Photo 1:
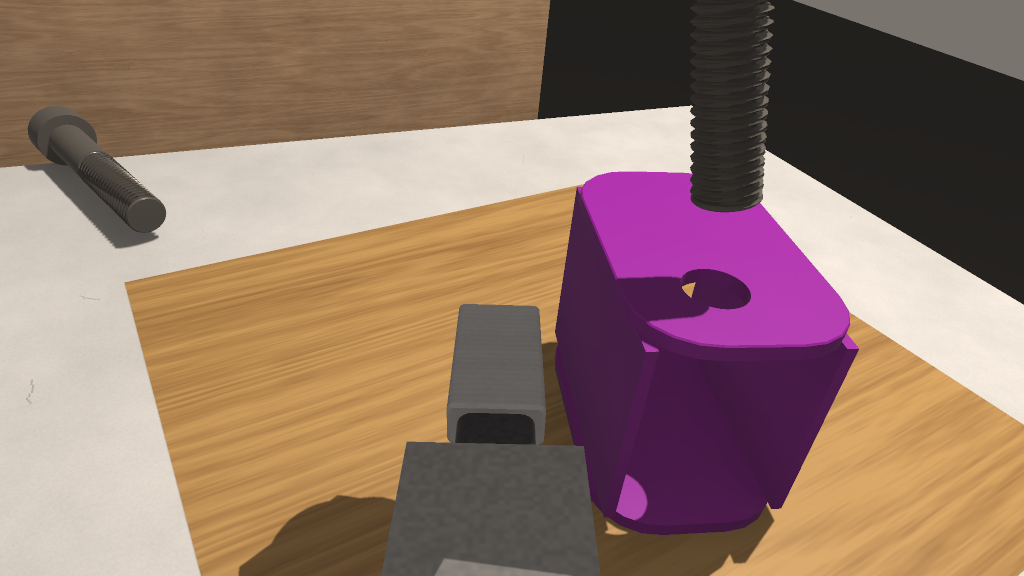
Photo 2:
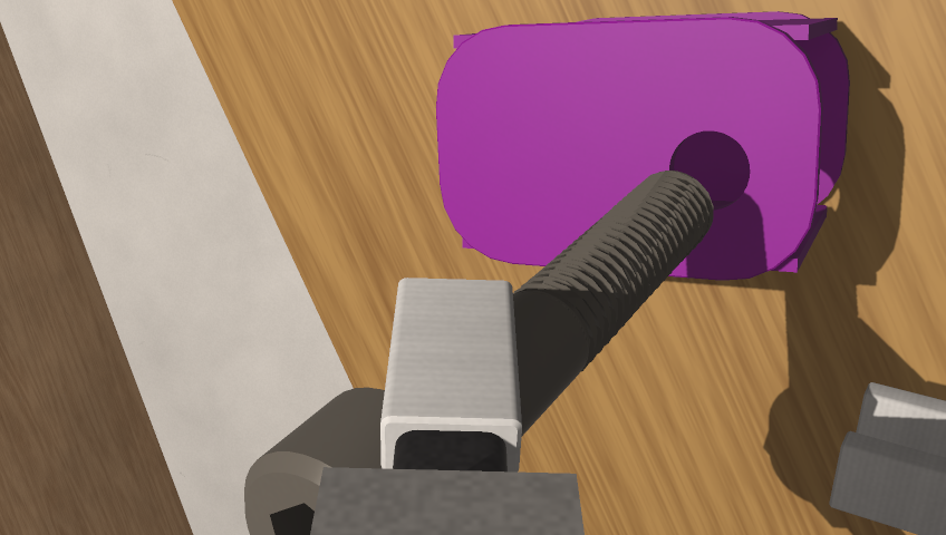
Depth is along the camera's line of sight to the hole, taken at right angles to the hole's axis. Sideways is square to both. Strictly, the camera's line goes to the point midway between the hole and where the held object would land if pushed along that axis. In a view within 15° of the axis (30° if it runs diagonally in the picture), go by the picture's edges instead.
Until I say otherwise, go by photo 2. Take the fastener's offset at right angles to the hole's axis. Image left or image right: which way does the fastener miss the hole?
Image left
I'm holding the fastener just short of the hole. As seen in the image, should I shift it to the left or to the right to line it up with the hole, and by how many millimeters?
To the right, 1.2 mm
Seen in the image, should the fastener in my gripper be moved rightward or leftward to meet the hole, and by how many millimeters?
Rightward, 1.2 mm
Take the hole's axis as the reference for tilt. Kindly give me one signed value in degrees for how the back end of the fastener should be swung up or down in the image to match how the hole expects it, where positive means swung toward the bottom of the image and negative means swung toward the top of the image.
-11°
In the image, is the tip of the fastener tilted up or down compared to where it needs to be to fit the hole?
up
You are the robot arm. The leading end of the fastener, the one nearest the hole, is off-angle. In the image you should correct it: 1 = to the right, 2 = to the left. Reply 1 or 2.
2
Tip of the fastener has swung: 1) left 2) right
2
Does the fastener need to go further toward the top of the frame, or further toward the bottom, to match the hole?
Further toward the top
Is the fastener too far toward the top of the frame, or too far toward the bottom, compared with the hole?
Too far toward the bottom
